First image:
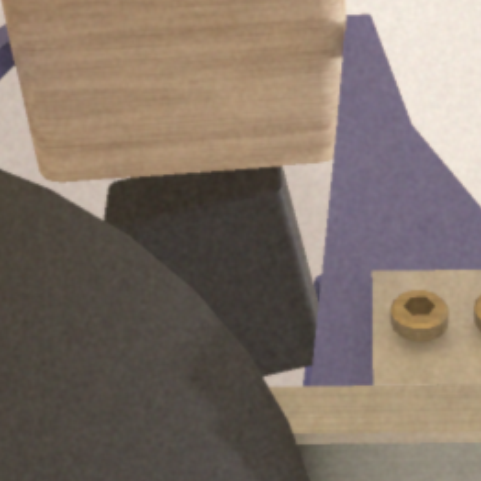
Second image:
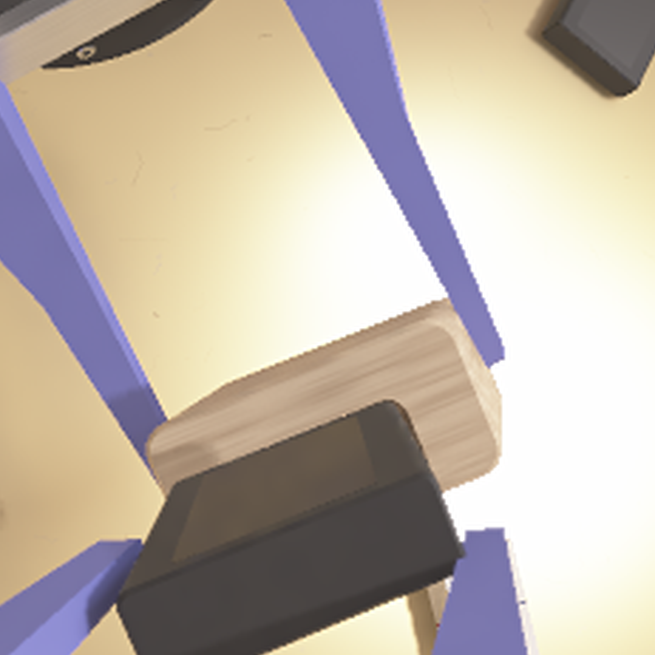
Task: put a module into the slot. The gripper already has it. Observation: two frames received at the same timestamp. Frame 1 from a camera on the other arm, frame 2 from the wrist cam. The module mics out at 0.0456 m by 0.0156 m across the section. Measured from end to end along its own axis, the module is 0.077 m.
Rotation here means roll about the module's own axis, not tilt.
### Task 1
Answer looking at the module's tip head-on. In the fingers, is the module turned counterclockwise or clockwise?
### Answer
Clockwise
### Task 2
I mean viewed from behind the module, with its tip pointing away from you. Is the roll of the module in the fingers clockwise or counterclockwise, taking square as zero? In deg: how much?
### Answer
Counterclockwise, 18.2 degrees
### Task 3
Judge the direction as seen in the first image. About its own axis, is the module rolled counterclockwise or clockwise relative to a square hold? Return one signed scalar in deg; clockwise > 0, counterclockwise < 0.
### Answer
18.2
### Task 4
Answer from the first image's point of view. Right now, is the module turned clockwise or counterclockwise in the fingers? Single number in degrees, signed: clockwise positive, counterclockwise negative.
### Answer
18.2
